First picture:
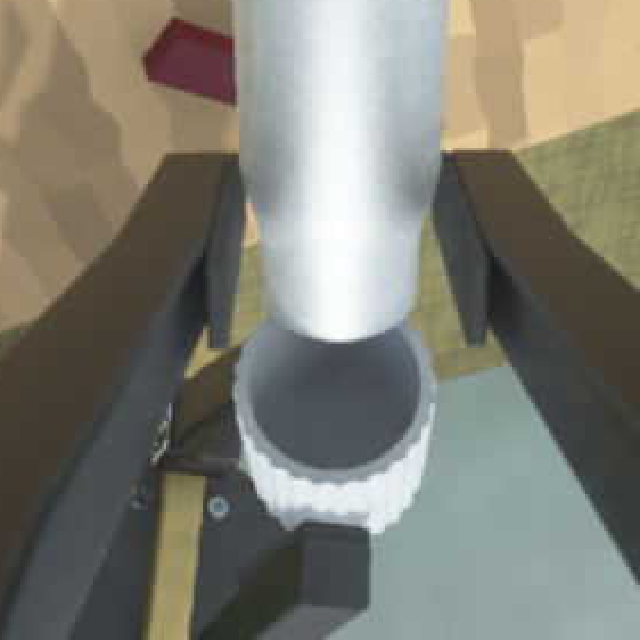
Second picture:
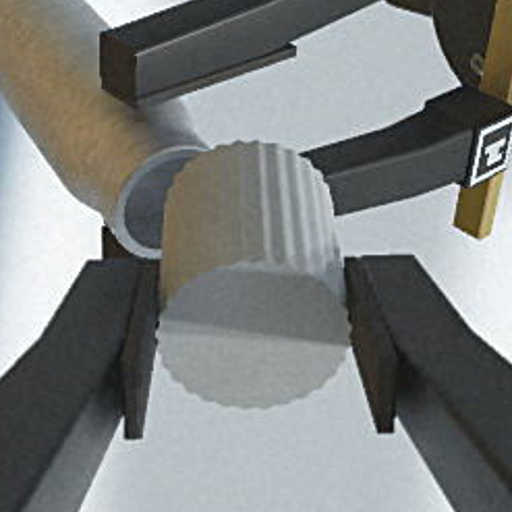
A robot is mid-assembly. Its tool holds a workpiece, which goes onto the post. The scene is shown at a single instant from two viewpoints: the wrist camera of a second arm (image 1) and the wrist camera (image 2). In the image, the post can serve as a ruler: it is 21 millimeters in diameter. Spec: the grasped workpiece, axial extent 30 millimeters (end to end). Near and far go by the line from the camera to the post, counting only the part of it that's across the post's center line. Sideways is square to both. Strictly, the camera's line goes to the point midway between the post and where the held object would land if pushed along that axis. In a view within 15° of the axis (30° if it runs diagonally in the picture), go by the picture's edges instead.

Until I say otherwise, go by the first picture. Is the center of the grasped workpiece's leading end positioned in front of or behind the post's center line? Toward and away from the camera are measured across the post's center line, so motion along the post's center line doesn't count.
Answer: in front
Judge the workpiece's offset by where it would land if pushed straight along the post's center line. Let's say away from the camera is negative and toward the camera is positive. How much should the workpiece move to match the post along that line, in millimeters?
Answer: -9.7 mm
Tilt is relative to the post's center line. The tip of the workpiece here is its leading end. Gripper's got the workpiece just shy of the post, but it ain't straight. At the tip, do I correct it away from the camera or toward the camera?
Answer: Away
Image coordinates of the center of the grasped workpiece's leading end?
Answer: (334,382)
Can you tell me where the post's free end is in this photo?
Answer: (339,290)
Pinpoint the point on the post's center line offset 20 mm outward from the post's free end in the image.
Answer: (338,399)
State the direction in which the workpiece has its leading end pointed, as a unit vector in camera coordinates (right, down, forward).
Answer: [0.00, -0.57, -0.82]
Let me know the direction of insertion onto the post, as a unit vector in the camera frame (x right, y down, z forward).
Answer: [0.01, -0.88, -0.48]
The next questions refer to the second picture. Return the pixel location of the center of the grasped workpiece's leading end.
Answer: (248,211)
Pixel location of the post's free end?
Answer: (173,204)
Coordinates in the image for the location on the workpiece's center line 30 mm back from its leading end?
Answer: (253,337)
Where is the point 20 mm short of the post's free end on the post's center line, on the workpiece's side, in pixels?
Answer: (230,273)
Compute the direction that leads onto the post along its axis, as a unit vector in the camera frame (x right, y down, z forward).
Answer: [-0.49, -0.49, 0.72]
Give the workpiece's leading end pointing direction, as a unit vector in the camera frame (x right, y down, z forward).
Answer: [-0.05, -0.55, 0.84]
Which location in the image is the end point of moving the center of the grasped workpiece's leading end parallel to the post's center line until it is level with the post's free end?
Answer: (227,188)
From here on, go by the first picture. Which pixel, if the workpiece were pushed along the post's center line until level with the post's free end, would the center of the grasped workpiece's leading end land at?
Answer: (334,339)
